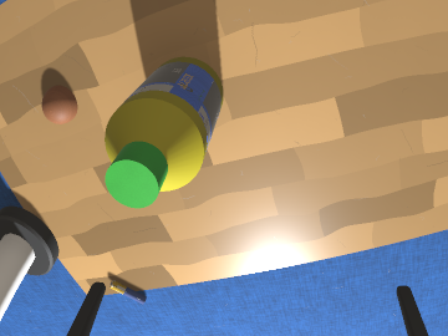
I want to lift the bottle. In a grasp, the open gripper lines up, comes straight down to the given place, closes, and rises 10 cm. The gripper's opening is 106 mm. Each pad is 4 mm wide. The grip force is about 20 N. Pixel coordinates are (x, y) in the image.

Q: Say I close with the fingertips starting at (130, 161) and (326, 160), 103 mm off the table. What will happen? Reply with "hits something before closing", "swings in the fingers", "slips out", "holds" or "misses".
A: hits something before closing
